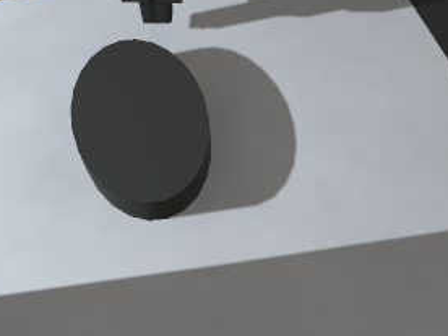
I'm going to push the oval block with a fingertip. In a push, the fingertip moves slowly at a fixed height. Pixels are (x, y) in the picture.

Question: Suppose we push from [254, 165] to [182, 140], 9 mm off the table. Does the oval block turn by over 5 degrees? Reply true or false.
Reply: false
